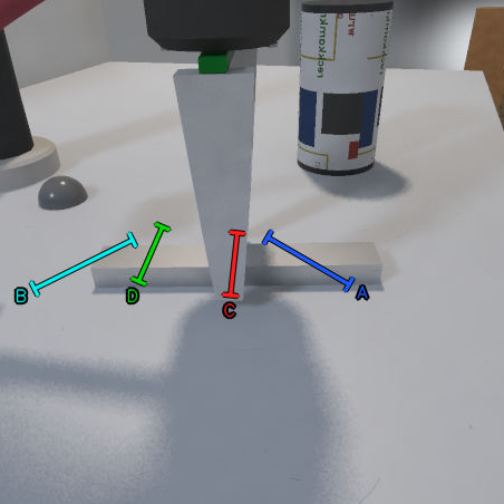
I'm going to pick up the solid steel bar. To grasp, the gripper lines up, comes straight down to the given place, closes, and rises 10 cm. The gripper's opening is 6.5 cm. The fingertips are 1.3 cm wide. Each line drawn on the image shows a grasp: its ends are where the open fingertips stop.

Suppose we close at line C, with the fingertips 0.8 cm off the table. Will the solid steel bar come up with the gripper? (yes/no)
yes
